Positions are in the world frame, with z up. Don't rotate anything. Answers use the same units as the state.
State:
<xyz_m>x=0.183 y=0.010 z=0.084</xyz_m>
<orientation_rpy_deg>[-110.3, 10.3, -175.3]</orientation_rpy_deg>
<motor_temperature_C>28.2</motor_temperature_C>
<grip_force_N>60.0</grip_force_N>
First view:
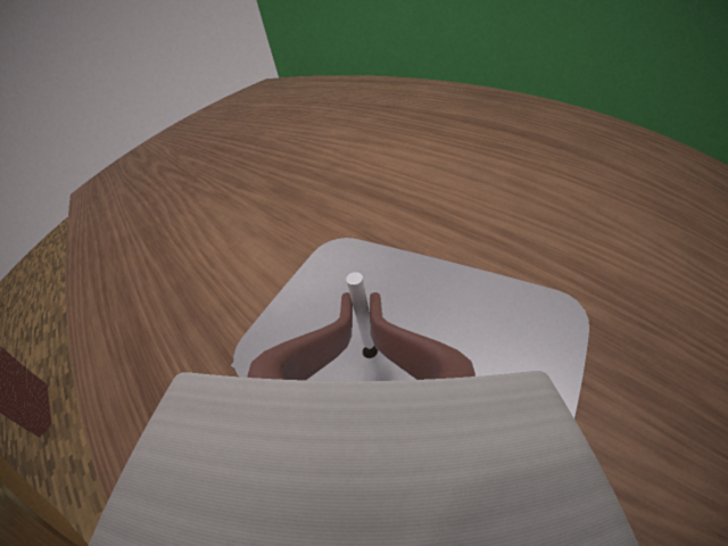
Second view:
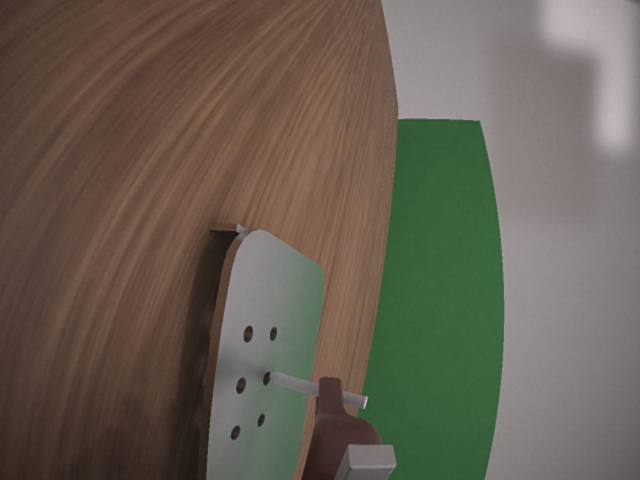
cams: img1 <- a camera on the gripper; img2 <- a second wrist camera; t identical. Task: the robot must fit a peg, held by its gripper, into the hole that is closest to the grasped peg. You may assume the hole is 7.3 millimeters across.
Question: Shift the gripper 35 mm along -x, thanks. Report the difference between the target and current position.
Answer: x=-0.035 y=0.000 z=0.000
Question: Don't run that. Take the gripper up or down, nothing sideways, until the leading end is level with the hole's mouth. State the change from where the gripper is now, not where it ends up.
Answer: x=0.000 y=0.000 z=-0.001
